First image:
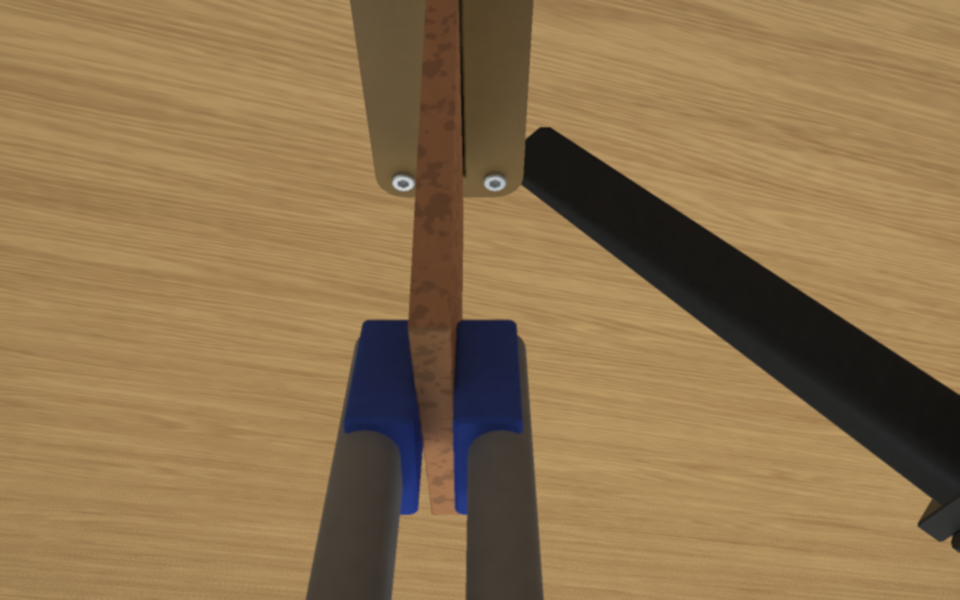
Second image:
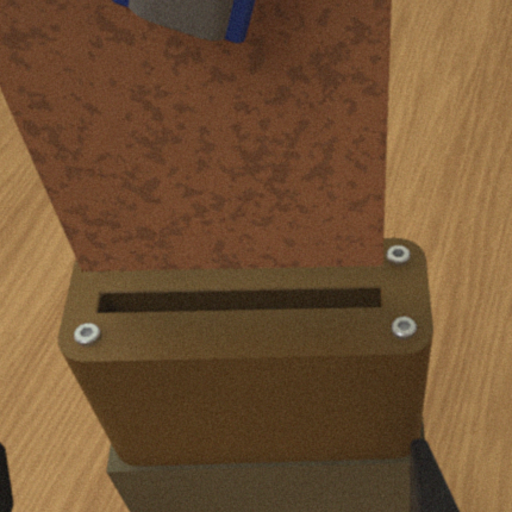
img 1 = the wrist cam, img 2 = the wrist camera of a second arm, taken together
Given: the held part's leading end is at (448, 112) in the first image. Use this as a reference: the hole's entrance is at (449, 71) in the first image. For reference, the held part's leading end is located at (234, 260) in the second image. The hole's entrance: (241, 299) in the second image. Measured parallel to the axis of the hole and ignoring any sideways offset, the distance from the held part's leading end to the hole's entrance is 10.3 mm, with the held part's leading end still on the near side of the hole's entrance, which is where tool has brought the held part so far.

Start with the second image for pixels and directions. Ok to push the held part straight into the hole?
Yes. It's lined up and straight, so guide it straight in.

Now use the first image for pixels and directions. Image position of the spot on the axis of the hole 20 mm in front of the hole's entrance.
(446, 156)

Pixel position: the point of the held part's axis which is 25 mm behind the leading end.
(444, 231)

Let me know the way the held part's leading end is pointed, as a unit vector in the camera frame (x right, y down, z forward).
[0.00, -0.82, 0.57]

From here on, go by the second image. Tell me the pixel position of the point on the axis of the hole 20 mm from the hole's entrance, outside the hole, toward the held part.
(225, 218)

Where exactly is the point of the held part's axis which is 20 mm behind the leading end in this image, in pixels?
(216, 167)

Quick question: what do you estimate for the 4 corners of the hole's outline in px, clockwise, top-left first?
(100, 292), (380, 286), (382, 306), (96, 311)

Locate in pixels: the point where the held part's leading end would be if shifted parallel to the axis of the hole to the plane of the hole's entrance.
(242, 299)

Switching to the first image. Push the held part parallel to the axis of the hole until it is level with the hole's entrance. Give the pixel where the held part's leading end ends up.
(449, 70)
